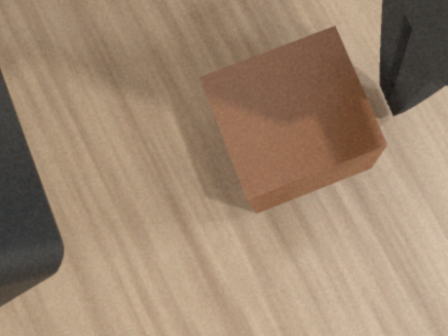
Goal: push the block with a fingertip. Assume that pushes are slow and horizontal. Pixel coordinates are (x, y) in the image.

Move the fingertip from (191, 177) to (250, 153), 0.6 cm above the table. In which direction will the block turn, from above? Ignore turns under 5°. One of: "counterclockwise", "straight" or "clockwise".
straight
